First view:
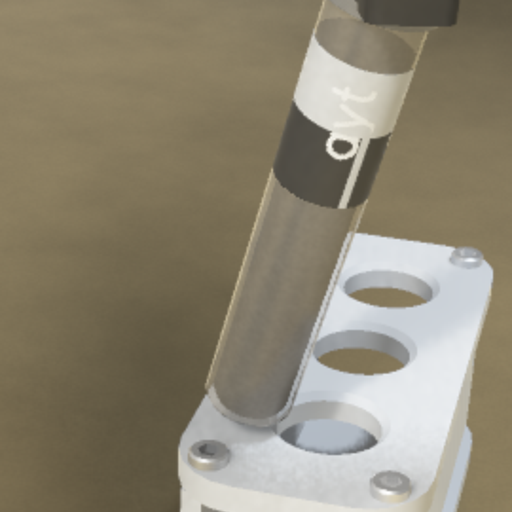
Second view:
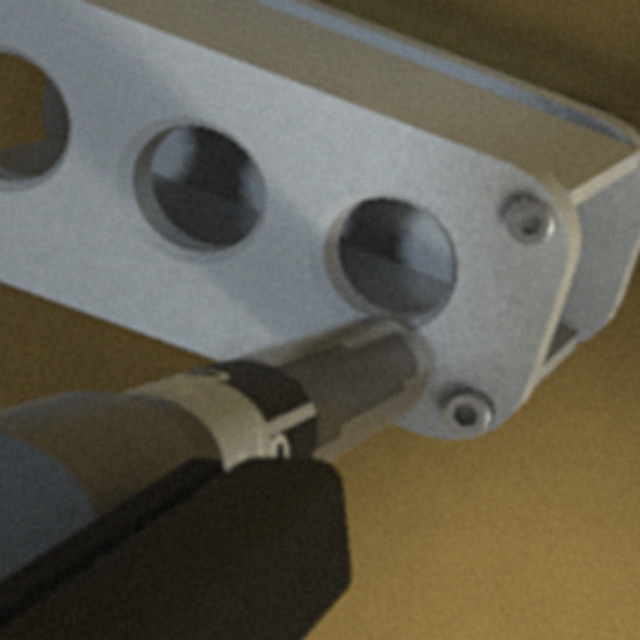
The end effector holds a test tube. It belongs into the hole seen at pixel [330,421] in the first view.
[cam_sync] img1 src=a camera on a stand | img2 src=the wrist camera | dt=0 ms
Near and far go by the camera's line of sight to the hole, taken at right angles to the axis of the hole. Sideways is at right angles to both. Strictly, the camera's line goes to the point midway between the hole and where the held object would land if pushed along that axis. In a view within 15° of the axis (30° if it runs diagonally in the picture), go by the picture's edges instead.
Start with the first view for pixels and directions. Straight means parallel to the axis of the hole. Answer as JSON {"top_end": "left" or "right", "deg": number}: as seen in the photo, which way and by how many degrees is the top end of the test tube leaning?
{"top_end": "right", "deg": 12.9}

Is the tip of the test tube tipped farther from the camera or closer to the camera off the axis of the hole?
Farther

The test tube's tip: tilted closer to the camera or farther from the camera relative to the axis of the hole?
Farther

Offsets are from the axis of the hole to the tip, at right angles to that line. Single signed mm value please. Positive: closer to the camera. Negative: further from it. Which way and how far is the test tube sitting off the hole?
1
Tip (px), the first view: (247, 399)
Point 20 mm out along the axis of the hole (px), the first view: (338, 302)
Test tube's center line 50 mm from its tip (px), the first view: (344, 109)
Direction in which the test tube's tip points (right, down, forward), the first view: [-0.27, 0.73, 0.62]
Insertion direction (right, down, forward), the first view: [-0.05, 0.86, 0.51]
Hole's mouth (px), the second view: (383, 262)
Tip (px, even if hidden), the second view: (373, 370)
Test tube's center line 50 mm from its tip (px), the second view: (185, 456)
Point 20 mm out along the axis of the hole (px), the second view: (292, 310)
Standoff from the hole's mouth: 4 mm
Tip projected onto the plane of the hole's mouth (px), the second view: (389, 359)
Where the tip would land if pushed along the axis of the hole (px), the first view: (247, 422)

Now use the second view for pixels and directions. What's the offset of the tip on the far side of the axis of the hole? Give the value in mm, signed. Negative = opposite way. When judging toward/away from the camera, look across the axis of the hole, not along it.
+7

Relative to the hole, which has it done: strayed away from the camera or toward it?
away

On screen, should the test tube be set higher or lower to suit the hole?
higher

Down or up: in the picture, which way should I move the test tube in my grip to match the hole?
up
